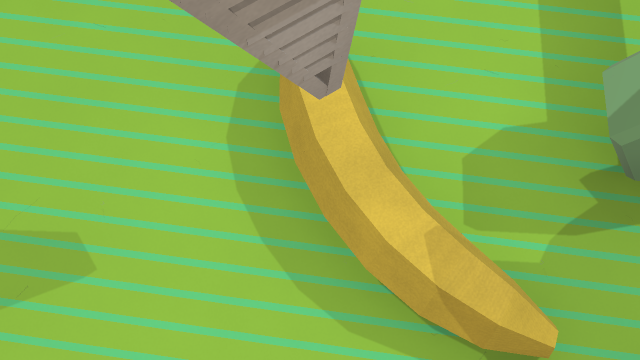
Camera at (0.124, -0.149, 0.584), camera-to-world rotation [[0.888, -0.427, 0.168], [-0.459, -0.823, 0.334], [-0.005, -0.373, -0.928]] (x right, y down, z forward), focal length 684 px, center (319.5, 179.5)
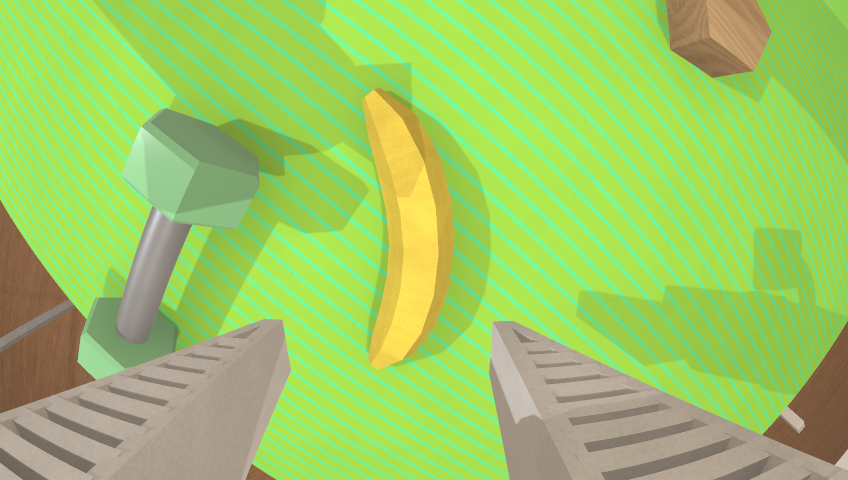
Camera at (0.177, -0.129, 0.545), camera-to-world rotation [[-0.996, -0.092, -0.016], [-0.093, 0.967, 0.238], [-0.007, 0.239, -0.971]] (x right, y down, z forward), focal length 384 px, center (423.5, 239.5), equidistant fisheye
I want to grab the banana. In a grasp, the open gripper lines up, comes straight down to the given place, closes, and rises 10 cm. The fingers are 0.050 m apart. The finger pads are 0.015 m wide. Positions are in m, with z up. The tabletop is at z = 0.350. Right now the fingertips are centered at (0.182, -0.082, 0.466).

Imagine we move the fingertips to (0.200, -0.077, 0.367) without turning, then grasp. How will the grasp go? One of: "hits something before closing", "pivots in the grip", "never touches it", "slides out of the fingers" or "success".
hits something before closing

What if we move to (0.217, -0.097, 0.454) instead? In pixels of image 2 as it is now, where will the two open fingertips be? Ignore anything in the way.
(191, 259) and (357, 260)

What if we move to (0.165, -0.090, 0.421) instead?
(378, 266) and (522, 264)
